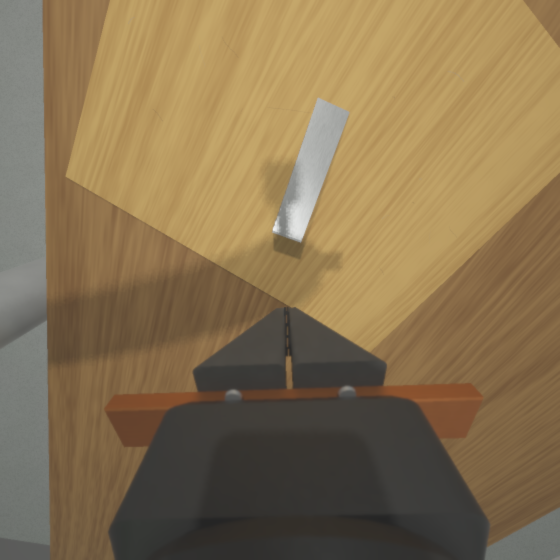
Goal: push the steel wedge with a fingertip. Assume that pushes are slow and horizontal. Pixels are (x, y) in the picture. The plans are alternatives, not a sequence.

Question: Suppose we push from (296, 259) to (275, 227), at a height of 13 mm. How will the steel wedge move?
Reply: It slides, and turns clockwise by about 15° (seen from above).

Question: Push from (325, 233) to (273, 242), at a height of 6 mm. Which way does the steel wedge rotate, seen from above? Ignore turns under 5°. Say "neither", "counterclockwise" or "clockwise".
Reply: clockwise

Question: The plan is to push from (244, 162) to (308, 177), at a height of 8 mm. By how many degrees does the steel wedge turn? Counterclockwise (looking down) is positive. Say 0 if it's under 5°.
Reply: -28
